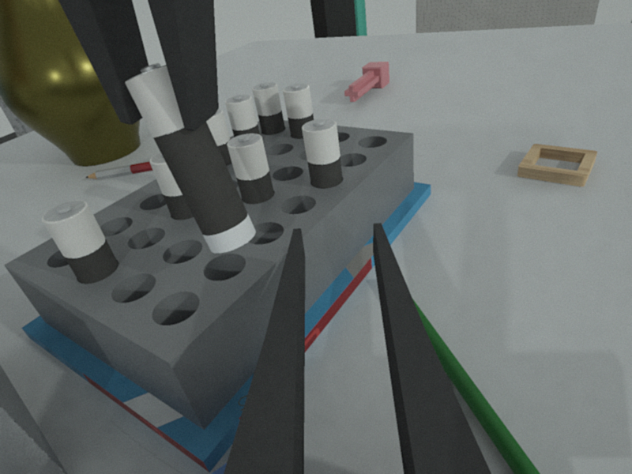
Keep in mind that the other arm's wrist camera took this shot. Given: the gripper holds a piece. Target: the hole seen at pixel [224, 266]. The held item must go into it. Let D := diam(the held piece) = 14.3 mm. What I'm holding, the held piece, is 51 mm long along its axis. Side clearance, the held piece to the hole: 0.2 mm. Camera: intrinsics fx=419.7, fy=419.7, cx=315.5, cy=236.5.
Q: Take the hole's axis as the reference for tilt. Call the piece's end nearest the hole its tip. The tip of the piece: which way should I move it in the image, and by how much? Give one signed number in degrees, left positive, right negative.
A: 8°
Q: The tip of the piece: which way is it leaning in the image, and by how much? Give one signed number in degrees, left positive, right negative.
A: -8°
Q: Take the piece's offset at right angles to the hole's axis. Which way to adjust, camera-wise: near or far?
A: Far.
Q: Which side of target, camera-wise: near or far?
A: Near.
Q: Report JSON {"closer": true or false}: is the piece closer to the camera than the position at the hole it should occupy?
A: {"closer": true}
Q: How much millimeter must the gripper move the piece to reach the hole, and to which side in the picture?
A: 5.2 mm to the left
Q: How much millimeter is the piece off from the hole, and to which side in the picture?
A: 5.2 mm to the right
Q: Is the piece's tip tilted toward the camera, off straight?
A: Yes.
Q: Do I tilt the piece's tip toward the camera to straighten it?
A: No.
